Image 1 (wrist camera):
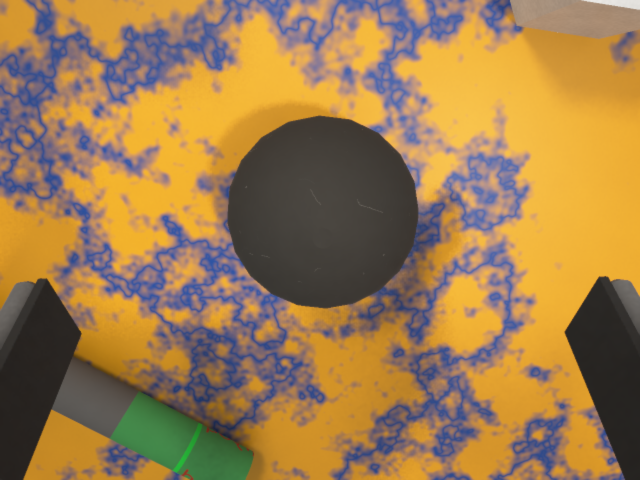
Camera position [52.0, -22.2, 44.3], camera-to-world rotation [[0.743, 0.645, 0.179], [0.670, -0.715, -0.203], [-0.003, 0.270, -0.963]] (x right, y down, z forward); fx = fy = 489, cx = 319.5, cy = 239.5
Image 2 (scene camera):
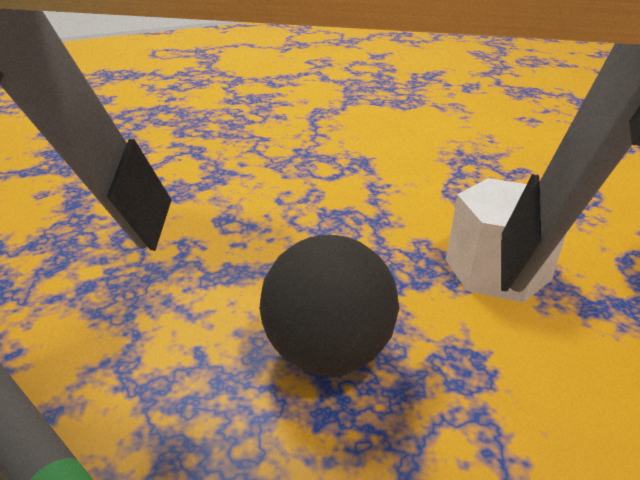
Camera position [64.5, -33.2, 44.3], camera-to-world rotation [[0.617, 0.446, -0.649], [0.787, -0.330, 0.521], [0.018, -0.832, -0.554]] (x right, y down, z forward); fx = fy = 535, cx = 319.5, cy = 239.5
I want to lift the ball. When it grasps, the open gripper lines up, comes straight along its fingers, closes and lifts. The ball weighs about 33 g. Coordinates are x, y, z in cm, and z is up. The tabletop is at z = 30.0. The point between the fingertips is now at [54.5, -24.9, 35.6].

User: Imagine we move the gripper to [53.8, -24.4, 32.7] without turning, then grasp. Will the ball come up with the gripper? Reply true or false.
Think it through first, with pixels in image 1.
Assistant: Open fingertips: [114, 226] and [519, 224]
Their height above the table: 2.7 cm
Way in: clear.
The fingers overlap it by 1.9 cm from their tips.
Width at the pads: 4.5 cm
Once gripped, the pads press on it about 15° from head-on.
Weight: about 33 g
Center of mass: [322, 213]
The pads can hold that.
Answer: true
